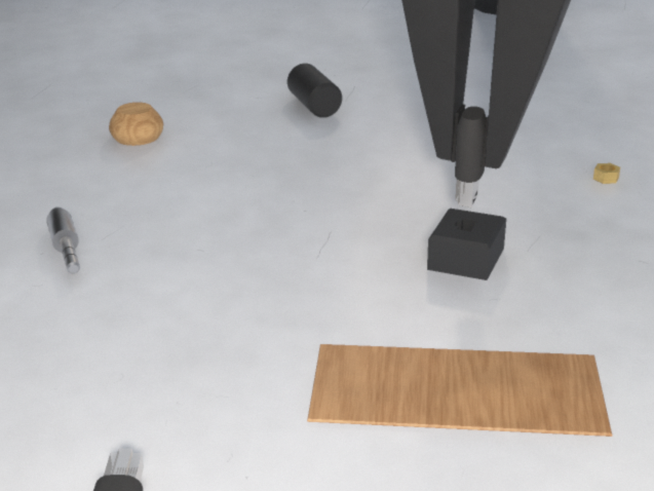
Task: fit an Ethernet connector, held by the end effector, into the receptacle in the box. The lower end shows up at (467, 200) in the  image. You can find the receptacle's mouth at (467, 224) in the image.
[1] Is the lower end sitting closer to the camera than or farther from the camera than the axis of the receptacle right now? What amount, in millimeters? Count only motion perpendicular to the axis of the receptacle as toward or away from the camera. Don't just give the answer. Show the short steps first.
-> Lower end at (467, 200), receptacle at (467, 224)
Gap along the axis ≈ 13.6 mm
Pushed straight in, it lands at (466, 226)
Its miss has a component of 1.1 px closer to the camera
Scale that way ≈ 0.95 px/mm
Offset = 1.1 / 0.95 = 1.2 mm
Answer: 1.2 mm closer

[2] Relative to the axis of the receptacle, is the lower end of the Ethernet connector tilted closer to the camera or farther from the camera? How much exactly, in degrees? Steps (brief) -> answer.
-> If it were straight, the Ethernet connector would be seen about 64° from end-on
It's seen about 56° from end-on
Its rear end leans 64 - 56 = 8° closer to the camera, so its lower end points farther from the camera
Answer: 8° farther
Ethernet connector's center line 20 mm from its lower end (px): (470, 164)
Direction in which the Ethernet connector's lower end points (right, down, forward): [0.05, 0.77, 0.63]
